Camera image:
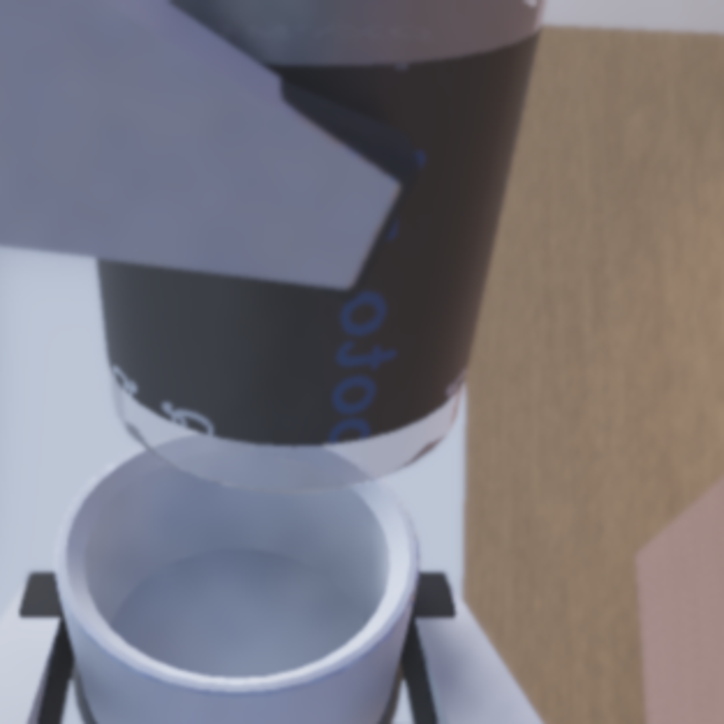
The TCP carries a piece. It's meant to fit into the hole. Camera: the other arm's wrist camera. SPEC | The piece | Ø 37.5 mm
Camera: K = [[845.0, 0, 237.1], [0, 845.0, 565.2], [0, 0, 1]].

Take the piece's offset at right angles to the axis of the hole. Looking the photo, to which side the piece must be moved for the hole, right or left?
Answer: Left
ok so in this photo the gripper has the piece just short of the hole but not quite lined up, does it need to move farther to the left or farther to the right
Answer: farther to the left
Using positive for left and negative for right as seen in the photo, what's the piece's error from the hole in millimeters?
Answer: -5 mm
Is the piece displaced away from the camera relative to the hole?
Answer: Yes
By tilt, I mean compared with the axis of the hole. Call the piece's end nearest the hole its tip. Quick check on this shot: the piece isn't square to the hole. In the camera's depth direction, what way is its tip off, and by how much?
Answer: Toward the camera, 5.5°
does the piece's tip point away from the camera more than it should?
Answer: no
